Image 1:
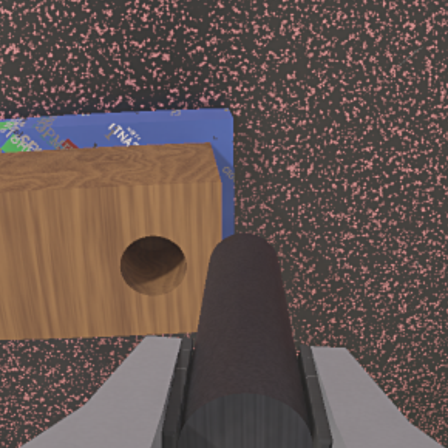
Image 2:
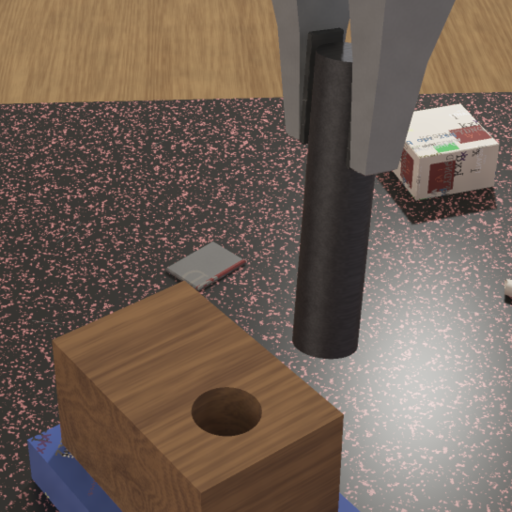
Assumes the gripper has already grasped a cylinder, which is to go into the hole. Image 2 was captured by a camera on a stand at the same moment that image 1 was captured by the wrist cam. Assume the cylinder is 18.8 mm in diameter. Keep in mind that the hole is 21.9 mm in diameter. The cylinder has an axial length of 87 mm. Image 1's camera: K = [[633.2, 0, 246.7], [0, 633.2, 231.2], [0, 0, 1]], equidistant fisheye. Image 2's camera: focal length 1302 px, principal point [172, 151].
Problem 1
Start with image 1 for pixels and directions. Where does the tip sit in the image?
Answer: [244, 267]
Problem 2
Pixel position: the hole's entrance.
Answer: [153, 266]
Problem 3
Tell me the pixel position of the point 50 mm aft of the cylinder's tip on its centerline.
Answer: [244, 344]
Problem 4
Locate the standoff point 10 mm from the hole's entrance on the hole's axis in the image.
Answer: [153, 280]
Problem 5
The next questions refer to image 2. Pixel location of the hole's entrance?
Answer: [226, 411]
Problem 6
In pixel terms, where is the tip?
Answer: [324, 342]
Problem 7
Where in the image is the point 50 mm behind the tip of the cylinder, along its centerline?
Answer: [339, 181]
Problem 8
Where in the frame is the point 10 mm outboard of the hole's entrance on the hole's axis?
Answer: [226, 386]
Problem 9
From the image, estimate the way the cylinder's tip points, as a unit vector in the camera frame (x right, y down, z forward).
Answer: [-0.04, 0.94, 0.35]
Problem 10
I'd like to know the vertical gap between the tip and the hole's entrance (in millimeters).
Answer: 36 mm
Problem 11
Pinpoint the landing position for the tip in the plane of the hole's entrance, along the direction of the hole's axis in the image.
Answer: [320, 435]
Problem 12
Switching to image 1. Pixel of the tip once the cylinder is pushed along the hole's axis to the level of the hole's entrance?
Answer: [230, 216]
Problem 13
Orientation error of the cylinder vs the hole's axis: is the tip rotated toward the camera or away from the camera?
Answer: away
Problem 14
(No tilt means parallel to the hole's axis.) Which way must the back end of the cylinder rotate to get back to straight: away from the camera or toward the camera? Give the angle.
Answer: Away from the camera, 10°
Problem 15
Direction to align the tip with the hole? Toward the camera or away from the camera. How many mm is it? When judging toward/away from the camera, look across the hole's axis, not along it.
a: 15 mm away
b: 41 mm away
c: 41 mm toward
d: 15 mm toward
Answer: a
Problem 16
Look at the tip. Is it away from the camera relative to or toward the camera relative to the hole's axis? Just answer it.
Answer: toward
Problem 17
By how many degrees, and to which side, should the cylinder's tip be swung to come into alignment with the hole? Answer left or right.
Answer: 6 degrees, left
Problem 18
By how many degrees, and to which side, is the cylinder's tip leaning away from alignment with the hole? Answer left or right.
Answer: 6 degrees, right
